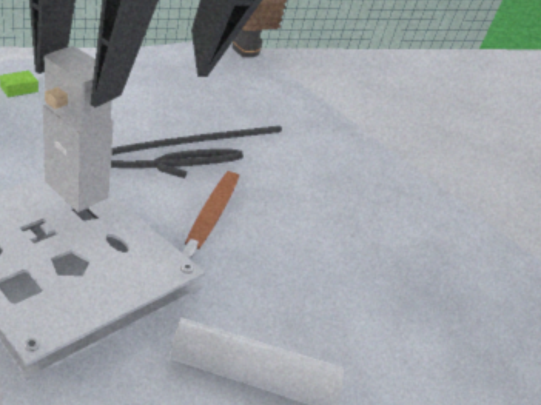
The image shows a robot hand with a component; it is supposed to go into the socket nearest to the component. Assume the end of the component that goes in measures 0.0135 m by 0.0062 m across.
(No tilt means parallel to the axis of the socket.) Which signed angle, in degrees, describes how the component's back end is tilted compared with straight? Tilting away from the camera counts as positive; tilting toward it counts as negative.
-3°
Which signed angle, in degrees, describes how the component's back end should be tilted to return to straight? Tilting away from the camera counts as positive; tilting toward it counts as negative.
+3°
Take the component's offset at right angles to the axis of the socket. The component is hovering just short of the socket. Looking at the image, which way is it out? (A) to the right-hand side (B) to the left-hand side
B
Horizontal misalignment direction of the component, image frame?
left
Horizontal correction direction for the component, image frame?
right
